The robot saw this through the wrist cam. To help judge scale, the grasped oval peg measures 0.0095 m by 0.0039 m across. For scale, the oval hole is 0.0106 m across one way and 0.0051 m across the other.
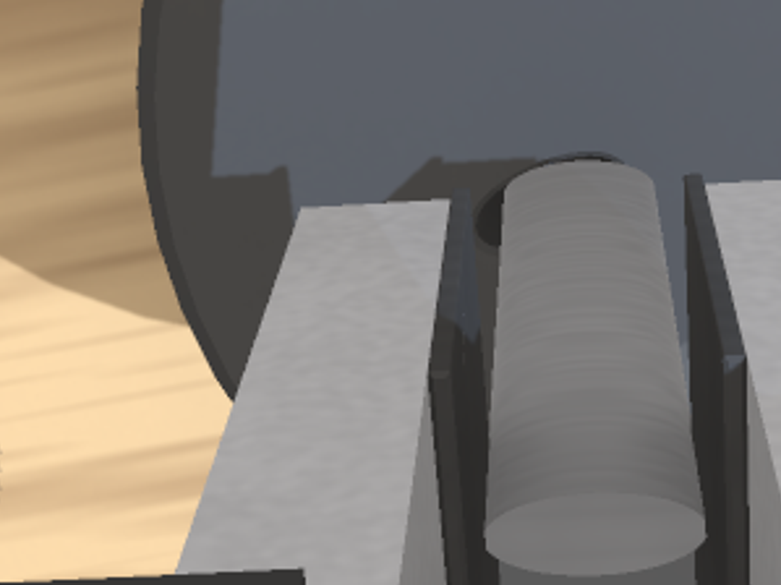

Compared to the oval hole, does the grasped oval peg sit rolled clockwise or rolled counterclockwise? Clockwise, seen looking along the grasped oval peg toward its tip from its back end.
clockwise
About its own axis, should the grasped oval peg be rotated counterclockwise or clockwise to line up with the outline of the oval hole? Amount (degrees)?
counterclockwise, 22 deg
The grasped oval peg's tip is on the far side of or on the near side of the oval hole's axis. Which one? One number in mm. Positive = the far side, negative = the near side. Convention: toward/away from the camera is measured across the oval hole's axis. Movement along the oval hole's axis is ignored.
-2.9
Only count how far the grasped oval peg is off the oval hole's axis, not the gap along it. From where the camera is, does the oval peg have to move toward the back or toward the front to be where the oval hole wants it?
back
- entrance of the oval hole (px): [549, 205]
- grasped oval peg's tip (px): [578, 190]
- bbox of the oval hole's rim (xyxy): [475, 158, 623, 250]
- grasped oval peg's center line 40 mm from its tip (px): [592, 481]
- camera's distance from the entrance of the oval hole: 12.9 cm
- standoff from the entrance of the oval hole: 5.9 mm
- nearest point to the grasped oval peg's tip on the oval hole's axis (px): [549, 235]
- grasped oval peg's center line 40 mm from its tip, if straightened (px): [592, 481]
